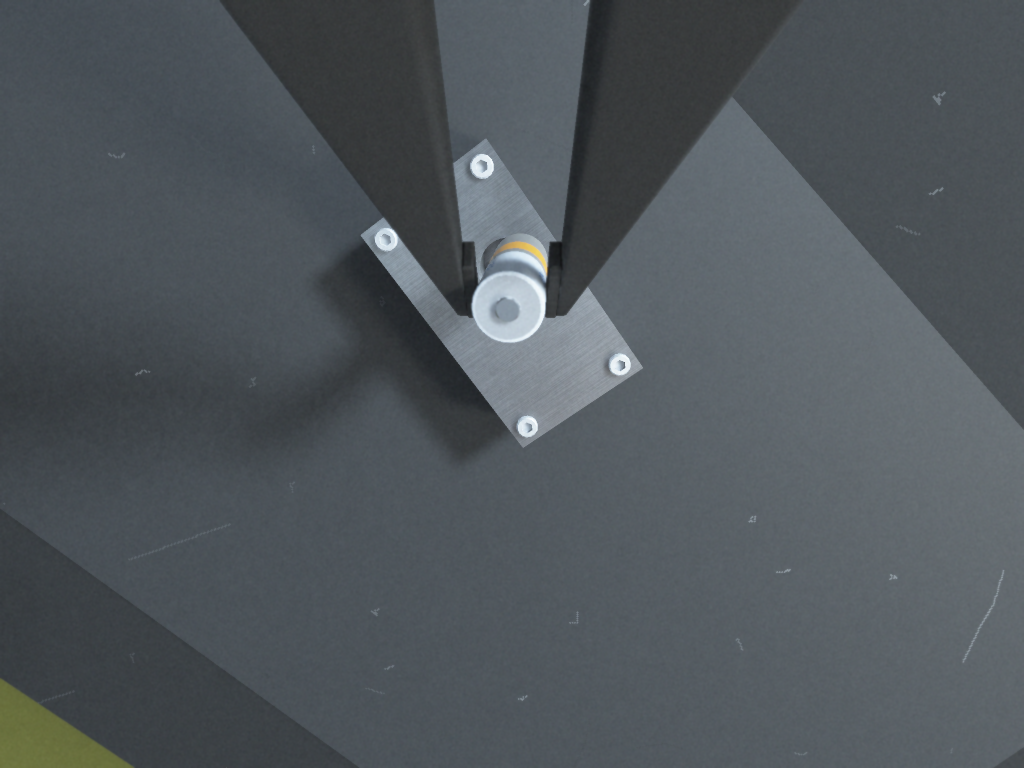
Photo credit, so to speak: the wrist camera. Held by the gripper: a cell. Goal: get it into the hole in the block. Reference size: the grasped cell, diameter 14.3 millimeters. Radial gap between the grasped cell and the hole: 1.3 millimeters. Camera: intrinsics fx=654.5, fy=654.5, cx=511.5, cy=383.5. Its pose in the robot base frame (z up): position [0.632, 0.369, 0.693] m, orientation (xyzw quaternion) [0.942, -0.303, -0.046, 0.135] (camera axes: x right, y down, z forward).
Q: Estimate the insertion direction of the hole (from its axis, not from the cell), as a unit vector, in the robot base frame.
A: [0.00, 0.00, -1.00]
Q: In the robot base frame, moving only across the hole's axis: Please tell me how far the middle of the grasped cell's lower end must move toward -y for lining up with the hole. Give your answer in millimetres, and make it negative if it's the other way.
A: 1.2
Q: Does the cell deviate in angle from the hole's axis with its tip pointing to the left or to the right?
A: right
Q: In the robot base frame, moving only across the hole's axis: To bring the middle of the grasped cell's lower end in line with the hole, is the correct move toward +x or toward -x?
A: -x
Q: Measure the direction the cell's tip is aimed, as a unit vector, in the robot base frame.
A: [0.10, 0.03, -0.99]
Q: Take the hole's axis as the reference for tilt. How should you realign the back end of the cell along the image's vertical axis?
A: Tilt it up
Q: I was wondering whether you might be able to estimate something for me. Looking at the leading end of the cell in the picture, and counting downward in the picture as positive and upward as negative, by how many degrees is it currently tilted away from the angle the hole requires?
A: -5°
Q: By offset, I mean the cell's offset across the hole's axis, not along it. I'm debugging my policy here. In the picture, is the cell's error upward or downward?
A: Upward
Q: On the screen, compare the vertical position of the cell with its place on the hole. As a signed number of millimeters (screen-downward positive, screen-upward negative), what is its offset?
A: -4.0 mm
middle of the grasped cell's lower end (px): (520, 260)
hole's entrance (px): (508, 266)
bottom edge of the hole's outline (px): (508, 294)
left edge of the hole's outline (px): (480, 266)
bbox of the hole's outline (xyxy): [480, 237, 536, 294]
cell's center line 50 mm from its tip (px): (508, 308)
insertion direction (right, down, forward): [0.00, -0.28, 0.96]
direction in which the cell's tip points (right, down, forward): [0.06, -0.36, 0.93]
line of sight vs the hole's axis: 6°
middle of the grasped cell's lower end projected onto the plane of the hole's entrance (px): (519, 252)
